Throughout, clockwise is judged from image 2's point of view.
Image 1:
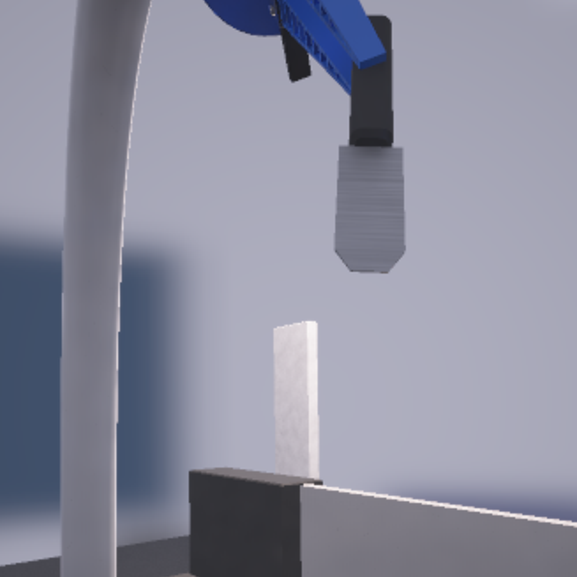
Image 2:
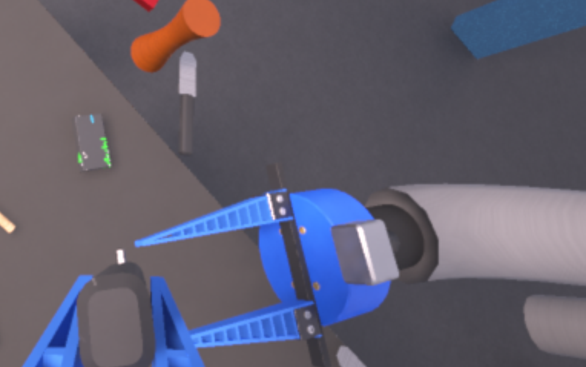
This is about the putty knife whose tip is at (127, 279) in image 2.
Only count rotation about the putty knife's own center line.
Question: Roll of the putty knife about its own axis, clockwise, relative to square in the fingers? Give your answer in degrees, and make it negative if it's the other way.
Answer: -9
